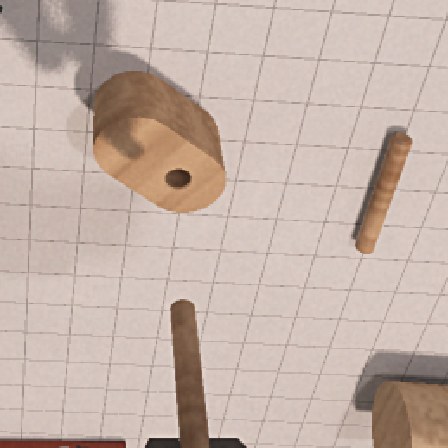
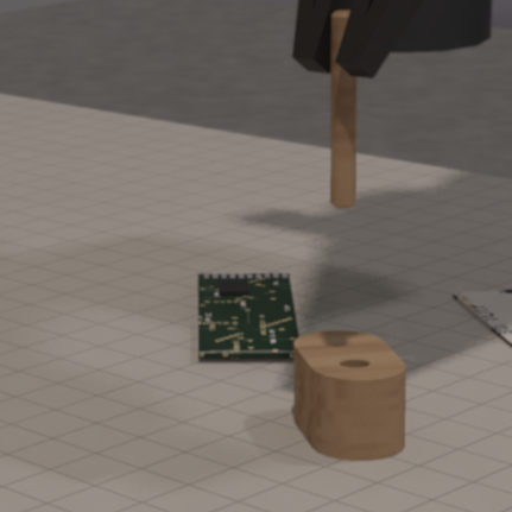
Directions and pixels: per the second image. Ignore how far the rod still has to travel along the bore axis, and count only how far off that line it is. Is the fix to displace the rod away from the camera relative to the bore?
Yes
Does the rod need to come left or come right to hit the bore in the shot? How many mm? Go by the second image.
Right, 2.2 mm
